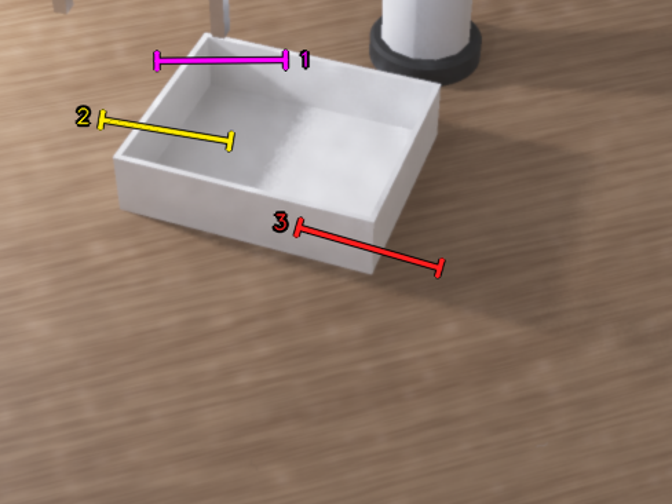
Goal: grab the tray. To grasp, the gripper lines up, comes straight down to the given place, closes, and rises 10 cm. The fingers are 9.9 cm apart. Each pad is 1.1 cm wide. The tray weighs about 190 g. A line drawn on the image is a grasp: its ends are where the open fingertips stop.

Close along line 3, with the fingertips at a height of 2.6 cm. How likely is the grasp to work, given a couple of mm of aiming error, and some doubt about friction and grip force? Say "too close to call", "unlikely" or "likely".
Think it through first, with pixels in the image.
Open fingertips: [298, 227] and [439, 268]
Way in: a finger hits the tray at [295, 203].
Answer: unlikely
